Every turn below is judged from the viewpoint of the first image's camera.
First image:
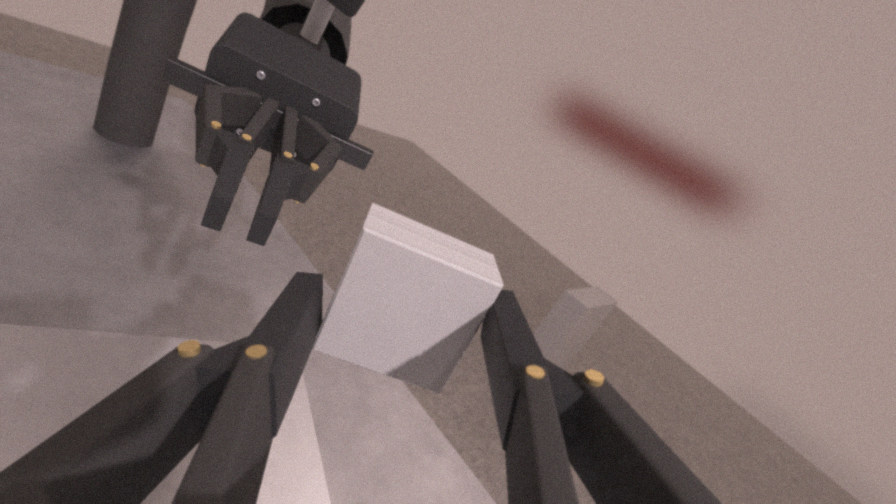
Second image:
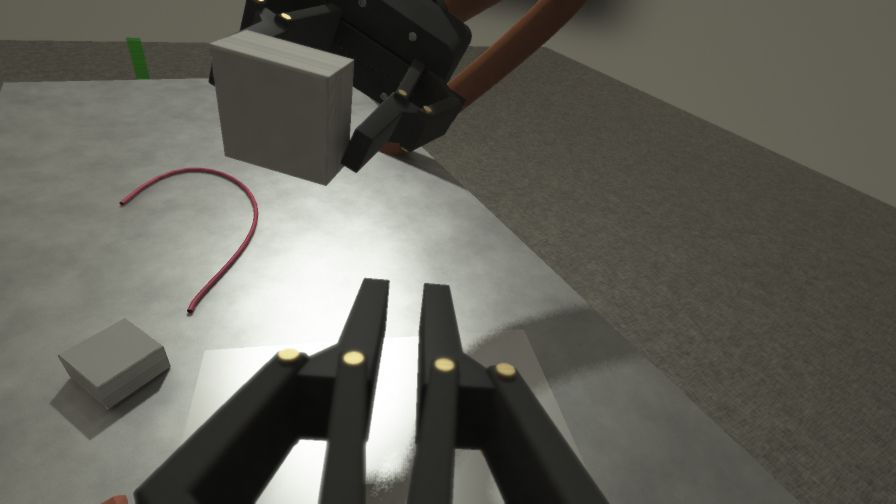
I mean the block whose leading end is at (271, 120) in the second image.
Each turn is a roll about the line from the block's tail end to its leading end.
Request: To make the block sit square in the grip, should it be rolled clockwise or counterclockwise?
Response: Counterclockwise
